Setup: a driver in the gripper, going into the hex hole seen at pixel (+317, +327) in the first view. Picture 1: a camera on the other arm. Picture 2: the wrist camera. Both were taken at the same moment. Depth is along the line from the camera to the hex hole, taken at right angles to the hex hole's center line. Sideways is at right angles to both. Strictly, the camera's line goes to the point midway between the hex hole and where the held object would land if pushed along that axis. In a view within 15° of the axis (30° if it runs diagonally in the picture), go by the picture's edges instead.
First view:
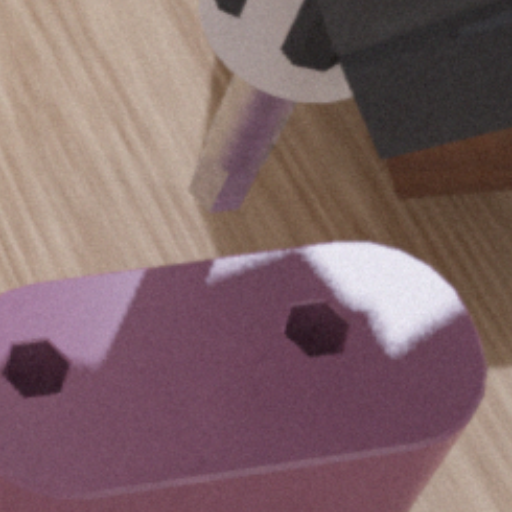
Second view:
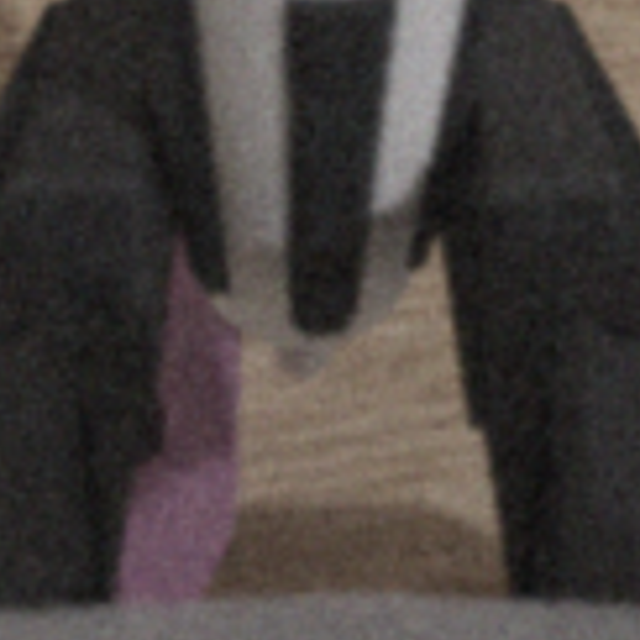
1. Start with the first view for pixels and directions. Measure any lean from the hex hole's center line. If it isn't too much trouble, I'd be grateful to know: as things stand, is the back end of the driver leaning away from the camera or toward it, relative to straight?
Toward

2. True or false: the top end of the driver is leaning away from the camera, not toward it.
False
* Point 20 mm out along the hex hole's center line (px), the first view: (364, 227)
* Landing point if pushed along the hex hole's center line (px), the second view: (298, 359)

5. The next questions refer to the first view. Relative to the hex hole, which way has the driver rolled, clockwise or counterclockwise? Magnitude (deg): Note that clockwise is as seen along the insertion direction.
0.0°
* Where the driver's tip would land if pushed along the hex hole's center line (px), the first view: (210, 209)
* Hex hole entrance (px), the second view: (135, 428)

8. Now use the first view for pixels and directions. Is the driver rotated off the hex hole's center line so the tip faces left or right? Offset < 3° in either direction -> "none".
Left
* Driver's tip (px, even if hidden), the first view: (216, 189)
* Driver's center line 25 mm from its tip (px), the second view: (304, 271)
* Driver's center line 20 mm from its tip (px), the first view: (259, 99)
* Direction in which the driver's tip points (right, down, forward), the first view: [-0.04, 0.44, 0.90]

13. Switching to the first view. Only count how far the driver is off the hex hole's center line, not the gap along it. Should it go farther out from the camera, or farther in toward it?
Farther in toward the camera, 10 mm.

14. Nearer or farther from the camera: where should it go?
nearer
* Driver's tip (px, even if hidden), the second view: (303, 348)

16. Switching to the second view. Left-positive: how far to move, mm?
17 mm

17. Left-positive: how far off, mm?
-17 mm

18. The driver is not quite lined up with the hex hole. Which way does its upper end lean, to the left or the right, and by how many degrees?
To the left, 7.5°
